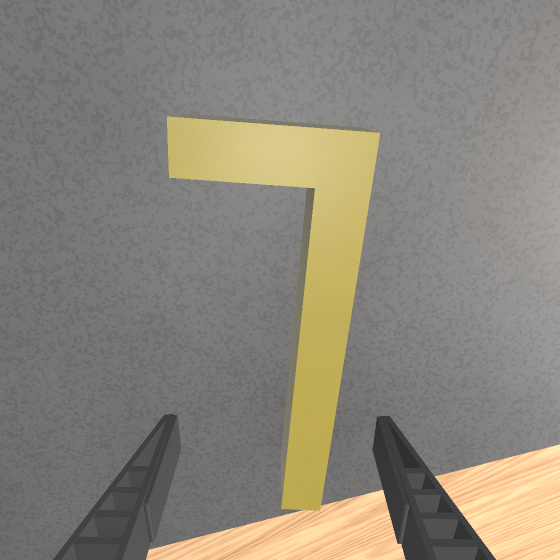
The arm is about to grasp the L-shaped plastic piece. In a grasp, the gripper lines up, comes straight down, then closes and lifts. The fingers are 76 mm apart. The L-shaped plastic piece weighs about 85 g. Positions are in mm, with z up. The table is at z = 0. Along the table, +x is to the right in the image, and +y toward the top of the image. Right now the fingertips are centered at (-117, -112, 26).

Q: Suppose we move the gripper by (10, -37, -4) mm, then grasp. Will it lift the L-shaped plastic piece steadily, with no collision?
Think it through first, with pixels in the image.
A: Open fingertips: (213, 489) and (387, 490)
Their height above the table: 22 mm
Way in: clear.
The fingers overlap it by 8 mm from their tips.
Width at the pads: 16 mm
Once gripped, the pads press on it head-on.
Weight: about 85 g
Center of mass: (303, 301), 86 mm horizontally from the middle of where it's gripped
The pads can hold that.
Answer: Yes

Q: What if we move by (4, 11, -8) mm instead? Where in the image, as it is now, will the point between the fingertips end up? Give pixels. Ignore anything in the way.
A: (286, 396)

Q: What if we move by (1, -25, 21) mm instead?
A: (280, 526)

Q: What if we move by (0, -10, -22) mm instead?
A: (277, 413)
